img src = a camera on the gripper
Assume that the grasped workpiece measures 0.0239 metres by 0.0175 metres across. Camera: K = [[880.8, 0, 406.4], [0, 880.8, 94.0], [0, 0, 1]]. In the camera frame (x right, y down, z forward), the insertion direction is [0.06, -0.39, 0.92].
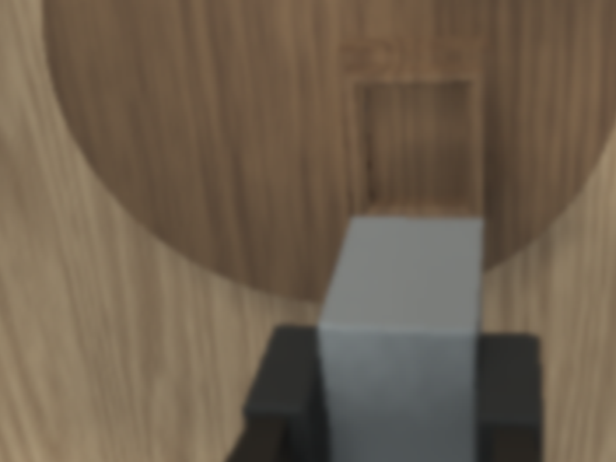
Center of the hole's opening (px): [416, 152]
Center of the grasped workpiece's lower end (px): [420, 291]
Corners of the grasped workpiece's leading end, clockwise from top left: [353, 215], [482, 218], [483, 362], [363, 357]
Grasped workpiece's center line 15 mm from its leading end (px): [408, 362]
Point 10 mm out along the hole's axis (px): [413, 178]
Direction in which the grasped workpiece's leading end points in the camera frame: [0.11, -0.38, 0.92]
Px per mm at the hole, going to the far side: 4.9
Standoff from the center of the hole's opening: 41.4 mm
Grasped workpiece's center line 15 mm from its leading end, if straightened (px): [414, 362]
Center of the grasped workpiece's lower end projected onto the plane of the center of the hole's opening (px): [430, 157]
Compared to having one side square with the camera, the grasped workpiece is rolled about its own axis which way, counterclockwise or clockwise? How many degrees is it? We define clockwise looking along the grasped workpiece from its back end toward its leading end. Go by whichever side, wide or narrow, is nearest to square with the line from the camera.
9.4° counterclockwise
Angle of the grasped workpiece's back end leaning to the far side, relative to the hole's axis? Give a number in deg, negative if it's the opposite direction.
0.3
